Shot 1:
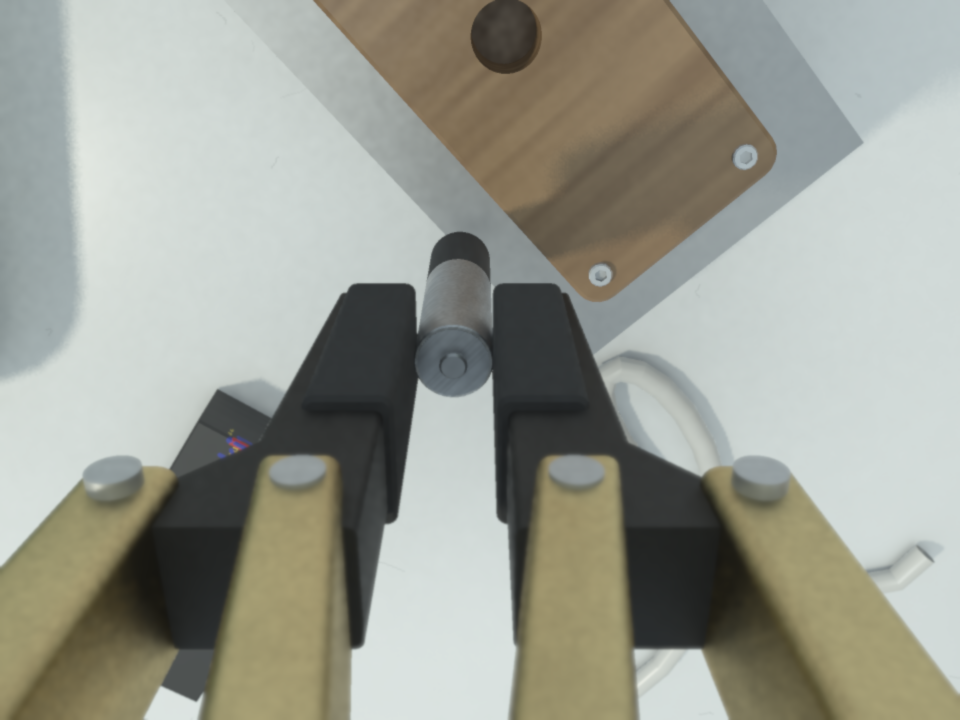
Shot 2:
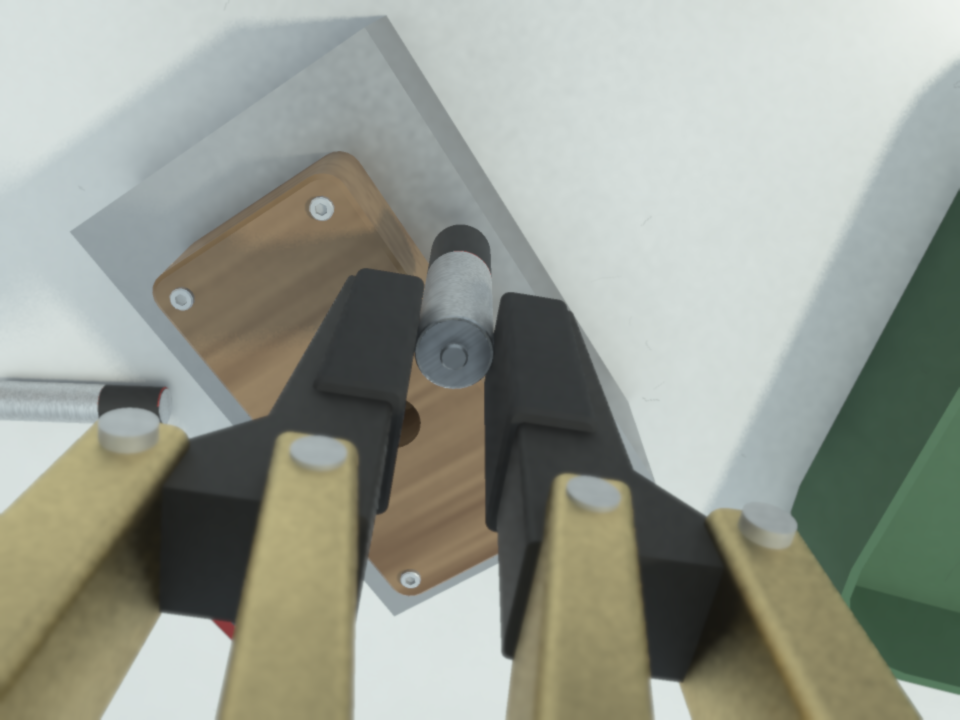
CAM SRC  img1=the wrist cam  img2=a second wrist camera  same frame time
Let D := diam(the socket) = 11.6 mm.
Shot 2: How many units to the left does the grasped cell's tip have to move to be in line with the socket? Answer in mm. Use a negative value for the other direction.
8.2
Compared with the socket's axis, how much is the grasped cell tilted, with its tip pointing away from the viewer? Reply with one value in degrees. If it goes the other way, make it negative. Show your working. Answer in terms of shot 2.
Tip at x=460, y=252
30 mm back along its center line: x=456, y=314
If it were straight, that would be at x=456, y=314
The difference has a component of 0.0 px toward the viewer
At about 6.43 px/mm, that's 0.0 / 6.43 = 0.0 mm
Its rear end leans asin(0.0 / 30) = 0° that way
Answer: 0
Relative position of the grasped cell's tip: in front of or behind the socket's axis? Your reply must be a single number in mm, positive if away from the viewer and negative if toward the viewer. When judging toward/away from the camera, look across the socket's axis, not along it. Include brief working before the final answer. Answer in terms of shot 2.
Tip at x=460, y=252, socket at x=391, y=422
Gap along the axis ≈ 2.1 mm
Pushed straight in, it lands at x=461, y=249
Its miss has a component of 181.5 px toward the viewer
Scale that way ≈ 4.93 px/mm
Offset = 181.5 / 4.93 = 36.8 mm
Answer: -36.8
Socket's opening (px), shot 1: x=506, y=36
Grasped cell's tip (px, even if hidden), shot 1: x=460, y=259
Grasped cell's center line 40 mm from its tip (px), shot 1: x=454, y=350
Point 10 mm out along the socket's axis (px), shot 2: x=386, y=448
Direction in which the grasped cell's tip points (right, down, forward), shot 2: [0.00, -0.41, 0.91]
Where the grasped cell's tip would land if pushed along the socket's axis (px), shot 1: x=460, y=256
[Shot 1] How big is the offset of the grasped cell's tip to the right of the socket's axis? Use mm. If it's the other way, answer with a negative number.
-7.7
